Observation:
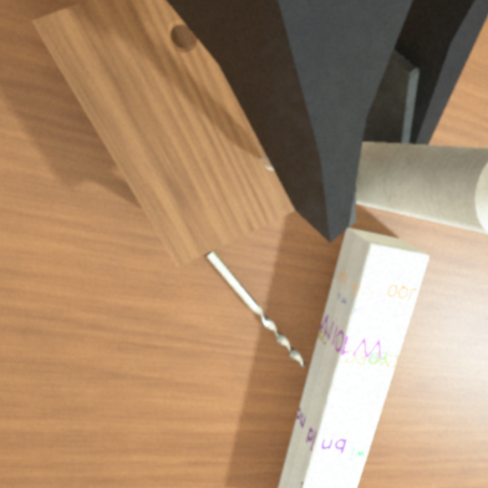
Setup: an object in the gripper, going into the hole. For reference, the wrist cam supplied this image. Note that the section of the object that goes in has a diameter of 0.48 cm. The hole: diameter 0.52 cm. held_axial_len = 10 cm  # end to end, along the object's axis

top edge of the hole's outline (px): (180, 24)

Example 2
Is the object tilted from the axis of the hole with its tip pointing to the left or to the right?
left

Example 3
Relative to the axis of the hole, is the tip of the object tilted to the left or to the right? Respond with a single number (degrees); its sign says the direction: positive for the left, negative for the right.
8
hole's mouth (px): (182, 36)

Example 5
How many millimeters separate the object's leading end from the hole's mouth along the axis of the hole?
Can't tell exactly when looking along the axis: probably 0 to 12 mm. A side view would help.

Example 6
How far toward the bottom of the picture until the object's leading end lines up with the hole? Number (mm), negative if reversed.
-30.0

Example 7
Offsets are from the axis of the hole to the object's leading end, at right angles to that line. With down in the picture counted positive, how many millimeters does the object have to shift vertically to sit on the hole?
-30.0 mm
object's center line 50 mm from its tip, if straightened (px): (317, 193)

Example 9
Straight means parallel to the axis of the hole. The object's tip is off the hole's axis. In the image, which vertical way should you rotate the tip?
Up
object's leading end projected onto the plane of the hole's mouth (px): (261, 159)
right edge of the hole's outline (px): (193, 36)
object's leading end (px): (261, 159)
